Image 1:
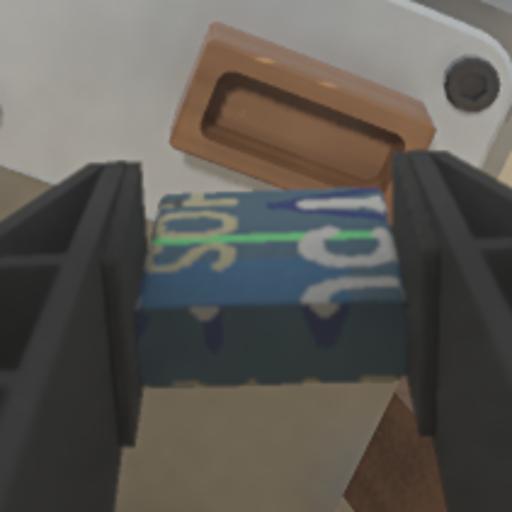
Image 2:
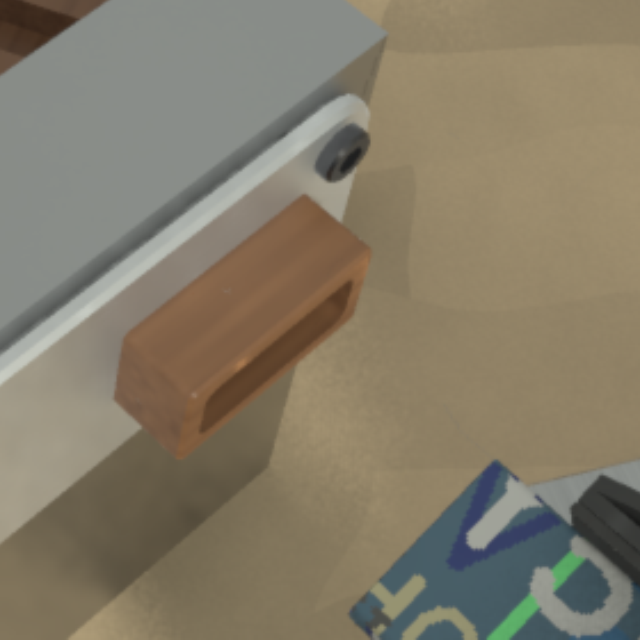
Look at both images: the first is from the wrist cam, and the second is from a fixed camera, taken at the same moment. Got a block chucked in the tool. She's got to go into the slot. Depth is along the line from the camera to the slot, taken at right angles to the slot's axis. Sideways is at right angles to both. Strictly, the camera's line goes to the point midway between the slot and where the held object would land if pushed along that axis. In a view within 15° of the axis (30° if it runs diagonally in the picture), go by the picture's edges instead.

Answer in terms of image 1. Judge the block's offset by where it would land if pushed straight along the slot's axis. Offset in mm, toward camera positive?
-1 mm

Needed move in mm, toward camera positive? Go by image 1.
1 mm

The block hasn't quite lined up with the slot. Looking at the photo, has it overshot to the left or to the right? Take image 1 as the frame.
It has overshot to the left.

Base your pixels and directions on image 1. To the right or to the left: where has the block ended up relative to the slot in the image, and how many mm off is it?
To the left, 4 mm

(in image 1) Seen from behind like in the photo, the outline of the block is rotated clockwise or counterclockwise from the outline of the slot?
counterclockwise
